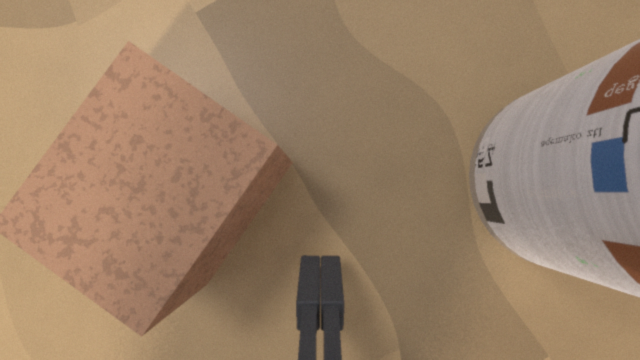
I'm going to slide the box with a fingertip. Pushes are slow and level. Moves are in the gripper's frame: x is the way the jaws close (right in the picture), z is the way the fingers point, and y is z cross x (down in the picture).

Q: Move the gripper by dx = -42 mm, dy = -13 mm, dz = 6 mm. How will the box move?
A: It slides, and turns clockwise by about 15° (seen from above).
